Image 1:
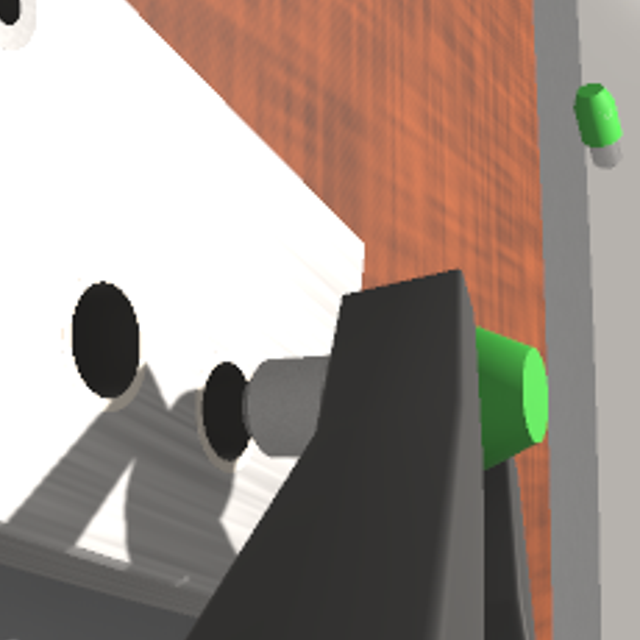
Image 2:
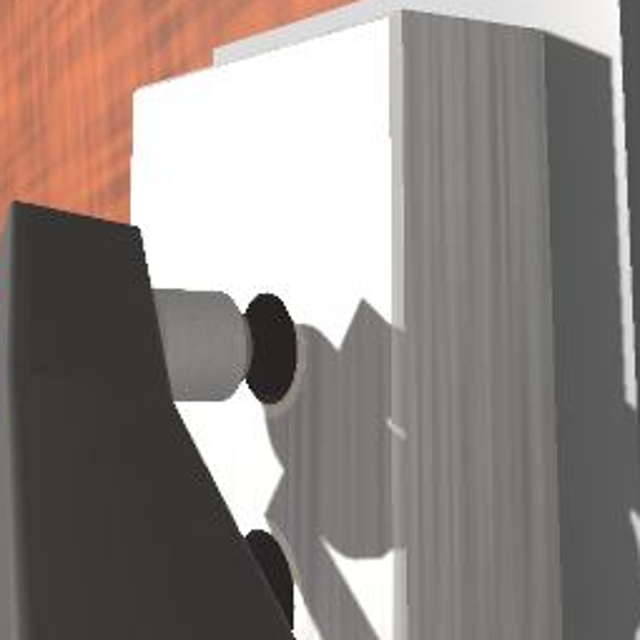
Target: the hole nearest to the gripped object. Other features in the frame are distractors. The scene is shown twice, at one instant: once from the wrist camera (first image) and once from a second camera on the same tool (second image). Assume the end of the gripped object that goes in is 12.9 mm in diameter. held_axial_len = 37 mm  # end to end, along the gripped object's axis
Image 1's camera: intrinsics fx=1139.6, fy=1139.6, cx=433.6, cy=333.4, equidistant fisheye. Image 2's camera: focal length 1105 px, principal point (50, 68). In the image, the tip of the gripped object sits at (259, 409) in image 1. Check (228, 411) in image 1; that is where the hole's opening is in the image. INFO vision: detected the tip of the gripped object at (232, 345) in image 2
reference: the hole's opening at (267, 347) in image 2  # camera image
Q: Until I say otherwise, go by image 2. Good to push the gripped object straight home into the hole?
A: Yes. It's lined up and straight, so guide it straight in.
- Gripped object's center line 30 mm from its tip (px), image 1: (476, 398)
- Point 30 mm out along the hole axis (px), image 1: (440, 401)
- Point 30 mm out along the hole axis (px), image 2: (35, 343)
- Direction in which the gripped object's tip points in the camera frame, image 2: [0.93, 0.11, 0.34]
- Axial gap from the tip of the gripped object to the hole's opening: 4.7 mm
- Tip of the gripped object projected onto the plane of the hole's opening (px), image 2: (266, 346)
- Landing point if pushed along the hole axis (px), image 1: (229, 410)
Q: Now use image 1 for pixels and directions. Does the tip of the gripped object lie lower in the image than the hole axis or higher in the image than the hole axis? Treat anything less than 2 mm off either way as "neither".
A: neither
